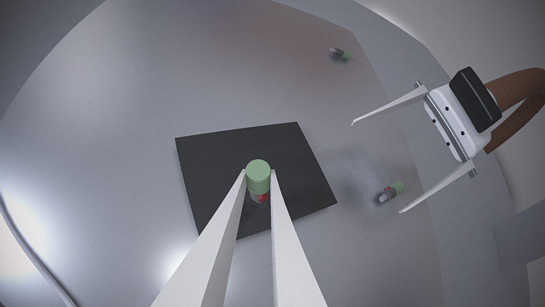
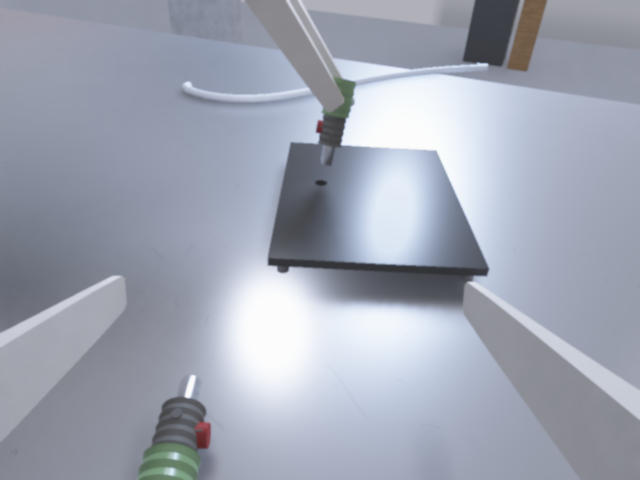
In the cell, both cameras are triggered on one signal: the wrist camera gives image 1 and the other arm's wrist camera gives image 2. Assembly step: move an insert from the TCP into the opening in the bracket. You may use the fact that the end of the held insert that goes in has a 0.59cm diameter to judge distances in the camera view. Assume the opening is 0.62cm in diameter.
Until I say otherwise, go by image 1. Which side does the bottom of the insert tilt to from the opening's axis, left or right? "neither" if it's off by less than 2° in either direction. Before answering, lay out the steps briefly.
Bottom at (259,199)
30 mm back along its center line: (258,179)
If it were straight, that would be at (274,181)
The difference has a component of 15.5 px left
At about 1.7 px/mm, that's 15.5 / 1.7 = 9.1 mm
Its upper end leans asin(9.1 / 30) = 18° that way, so its bottom points right
Answer: Right
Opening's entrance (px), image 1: (261,203)
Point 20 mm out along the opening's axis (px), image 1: (271,194)
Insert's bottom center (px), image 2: (325,164)
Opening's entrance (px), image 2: (321,182)
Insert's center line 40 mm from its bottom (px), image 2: (342,79)
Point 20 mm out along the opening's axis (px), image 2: (322,144)
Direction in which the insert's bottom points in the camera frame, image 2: [-0.19, 0.93, 0.32]
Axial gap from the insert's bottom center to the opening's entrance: 8.3 mm
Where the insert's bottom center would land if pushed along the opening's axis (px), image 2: (324,179)
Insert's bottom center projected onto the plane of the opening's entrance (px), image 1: (256,203)

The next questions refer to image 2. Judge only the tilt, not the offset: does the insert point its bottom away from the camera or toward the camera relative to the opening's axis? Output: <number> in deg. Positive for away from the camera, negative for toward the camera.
-16

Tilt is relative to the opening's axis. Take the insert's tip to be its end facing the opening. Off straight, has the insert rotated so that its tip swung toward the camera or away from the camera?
Toward the camera
